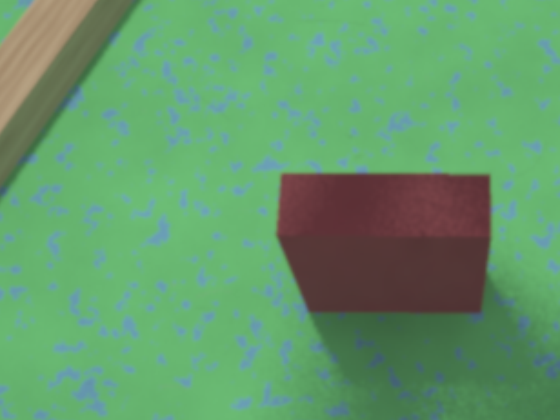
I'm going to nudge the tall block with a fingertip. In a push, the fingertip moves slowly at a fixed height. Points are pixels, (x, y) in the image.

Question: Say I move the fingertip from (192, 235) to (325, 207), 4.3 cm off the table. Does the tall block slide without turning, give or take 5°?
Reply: No.

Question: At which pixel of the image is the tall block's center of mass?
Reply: (390, 249)

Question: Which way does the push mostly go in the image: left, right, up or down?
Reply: right
